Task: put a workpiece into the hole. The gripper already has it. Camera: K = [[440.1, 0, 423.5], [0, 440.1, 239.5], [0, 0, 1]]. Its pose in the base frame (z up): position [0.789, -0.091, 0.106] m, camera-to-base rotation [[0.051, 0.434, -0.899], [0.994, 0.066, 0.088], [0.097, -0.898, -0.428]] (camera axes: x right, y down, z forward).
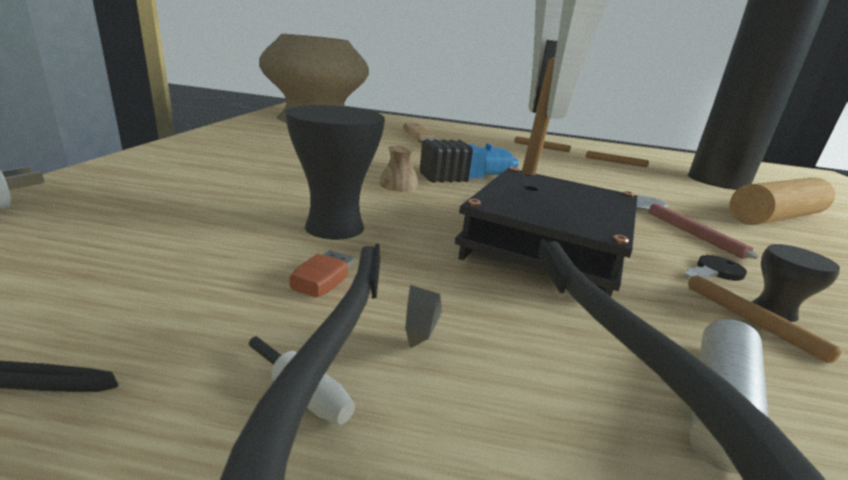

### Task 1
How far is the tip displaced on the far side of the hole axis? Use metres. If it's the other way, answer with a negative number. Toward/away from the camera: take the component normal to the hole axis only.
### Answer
+0.003
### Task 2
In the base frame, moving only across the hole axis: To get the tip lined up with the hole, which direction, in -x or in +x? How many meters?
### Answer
+x, 0.003 m
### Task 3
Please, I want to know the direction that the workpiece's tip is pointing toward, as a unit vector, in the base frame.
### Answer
[-0.15, 0.00, -0.99]
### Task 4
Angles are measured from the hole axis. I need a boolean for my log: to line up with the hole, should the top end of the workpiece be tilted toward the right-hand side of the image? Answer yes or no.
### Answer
no
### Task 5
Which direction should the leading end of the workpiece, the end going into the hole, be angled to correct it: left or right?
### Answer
right
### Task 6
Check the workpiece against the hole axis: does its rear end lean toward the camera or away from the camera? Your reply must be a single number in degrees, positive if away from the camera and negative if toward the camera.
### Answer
-8
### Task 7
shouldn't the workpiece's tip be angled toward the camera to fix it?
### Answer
yes
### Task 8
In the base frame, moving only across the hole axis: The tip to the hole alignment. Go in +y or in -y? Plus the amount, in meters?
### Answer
+y, 0.002 m
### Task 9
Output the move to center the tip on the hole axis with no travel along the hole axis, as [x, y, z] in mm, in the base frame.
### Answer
[3.4, 2.1, 0.0]
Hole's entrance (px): (530, 188)
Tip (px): (528, 174)
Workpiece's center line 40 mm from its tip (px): (545, 104)
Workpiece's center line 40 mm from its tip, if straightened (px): (543, 101)
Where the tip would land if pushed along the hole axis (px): (525, 186)
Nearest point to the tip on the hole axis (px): (533, 176)
